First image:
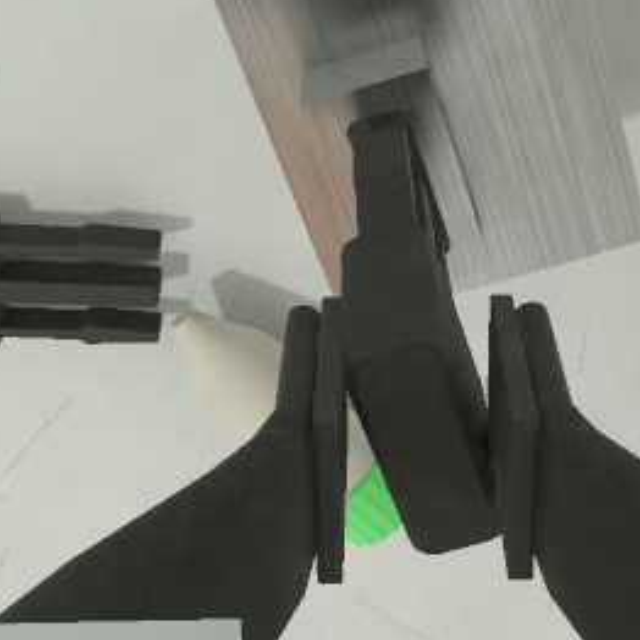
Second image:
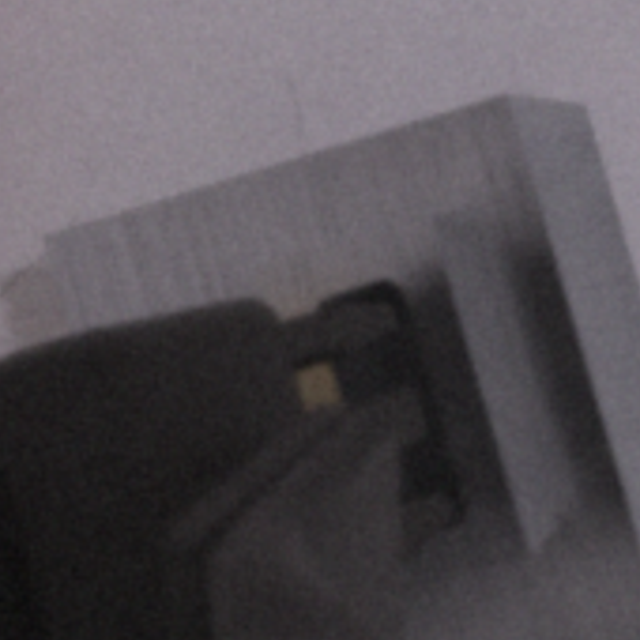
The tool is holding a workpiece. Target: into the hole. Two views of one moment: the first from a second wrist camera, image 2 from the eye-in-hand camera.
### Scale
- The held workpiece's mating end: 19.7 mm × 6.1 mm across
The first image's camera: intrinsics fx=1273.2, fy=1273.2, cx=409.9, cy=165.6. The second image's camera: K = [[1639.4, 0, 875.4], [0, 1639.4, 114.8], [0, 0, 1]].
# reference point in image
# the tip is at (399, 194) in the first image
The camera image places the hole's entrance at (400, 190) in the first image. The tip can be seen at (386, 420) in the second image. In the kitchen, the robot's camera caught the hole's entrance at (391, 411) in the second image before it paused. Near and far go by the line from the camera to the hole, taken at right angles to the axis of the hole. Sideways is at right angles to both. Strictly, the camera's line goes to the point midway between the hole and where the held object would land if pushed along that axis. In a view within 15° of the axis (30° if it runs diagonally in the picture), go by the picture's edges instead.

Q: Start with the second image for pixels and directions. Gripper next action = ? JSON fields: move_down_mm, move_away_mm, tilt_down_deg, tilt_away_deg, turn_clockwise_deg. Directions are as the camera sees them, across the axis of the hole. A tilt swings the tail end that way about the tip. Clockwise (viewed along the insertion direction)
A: {"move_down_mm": -0.4, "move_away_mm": 0.0, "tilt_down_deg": 0, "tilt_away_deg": 0, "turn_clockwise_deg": 0}
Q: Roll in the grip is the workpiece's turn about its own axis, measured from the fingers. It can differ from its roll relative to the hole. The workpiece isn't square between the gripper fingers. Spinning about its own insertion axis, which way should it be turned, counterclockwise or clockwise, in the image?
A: clockwise
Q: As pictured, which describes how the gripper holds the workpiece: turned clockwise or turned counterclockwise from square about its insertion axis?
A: It's held turned counterclockwise from square.
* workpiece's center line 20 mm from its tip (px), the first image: (410, 291)
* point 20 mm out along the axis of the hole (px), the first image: (410, 284)
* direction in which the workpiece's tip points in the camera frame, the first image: [-0.06, -0.48, 0.87]
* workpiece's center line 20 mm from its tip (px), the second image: (291, 468)
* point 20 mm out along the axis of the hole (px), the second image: (298, 458)
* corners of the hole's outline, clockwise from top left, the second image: (310, 300), (397, 273), (471, 523), (384, 550)
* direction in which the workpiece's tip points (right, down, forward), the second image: [0.02, 0.02, 1.00]
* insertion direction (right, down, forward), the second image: [0.02, 0.02, 1.00]
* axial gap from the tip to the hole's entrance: 1.7 mm
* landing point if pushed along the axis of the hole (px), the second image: (393, 416)
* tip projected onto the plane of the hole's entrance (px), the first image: (398, 187)
